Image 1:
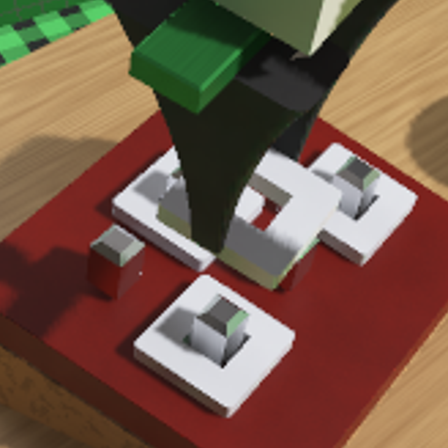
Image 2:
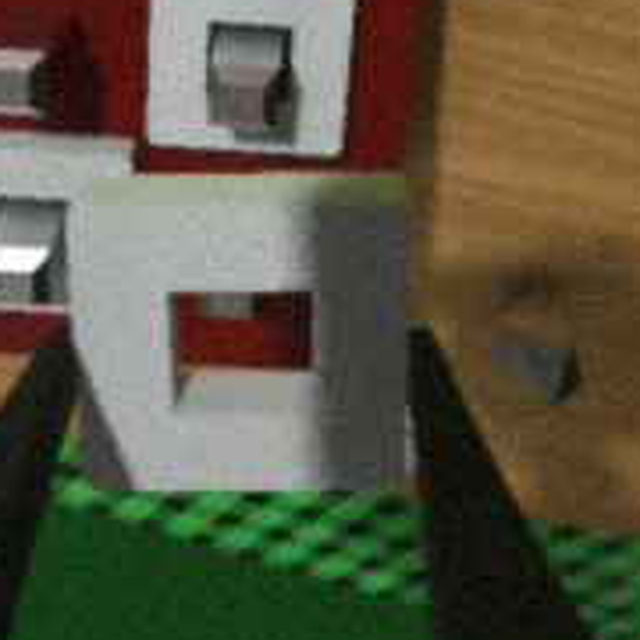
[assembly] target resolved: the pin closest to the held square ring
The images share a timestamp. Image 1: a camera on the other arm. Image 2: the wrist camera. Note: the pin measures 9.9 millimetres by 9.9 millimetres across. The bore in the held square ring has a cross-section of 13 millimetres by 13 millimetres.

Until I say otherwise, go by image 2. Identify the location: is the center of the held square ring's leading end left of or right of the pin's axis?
right
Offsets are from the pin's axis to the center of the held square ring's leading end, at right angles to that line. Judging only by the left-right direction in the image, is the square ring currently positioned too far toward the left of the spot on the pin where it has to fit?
No
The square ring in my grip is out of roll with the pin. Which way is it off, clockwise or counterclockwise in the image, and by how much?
Counterclockwise, by 4°.
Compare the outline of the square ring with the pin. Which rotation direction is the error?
Counterclockwise
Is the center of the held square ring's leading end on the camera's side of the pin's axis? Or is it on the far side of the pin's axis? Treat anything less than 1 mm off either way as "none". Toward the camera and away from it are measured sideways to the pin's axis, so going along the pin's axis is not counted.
camera's side
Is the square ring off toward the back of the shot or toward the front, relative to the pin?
Toward the front
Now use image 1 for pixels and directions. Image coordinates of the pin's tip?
[223, 311]
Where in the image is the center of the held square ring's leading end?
[248, 212]
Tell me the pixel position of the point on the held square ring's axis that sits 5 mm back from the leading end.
[253, 199]
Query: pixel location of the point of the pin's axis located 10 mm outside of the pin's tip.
[229, 288]
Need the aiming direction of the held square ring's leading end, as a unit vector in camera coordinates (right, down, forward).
[-0.36, 0.52, 0.77]
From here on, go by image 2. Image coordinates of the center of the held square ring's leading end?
[245, 314]
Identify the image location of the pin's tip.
[242, 104]
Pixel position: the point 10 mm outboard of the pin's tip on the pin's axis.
[236, 141]
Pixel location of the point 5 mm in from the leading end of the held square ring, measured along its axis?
[242, 349]
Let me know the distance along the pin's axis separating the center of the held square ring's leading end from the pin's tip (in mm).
45.3 mm
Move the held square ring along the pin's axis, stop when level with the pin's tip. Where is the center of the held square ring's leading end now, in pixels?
[269, 91]
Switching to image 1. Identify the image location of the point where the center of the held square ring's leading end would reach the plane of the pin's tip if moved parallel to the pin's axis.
[221, 325]
